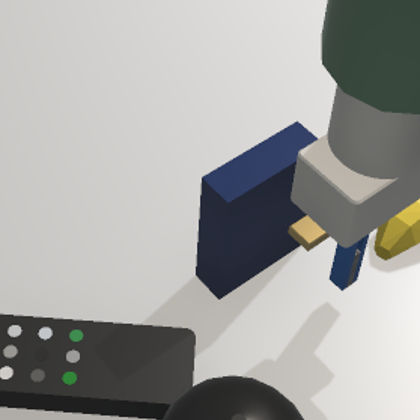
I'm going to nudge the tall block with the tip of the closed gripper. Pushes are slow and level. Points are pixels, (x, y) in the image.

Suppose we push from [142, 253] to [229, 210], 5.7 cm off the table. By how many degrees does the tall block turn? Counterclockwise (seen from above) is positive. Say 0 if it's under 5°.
0
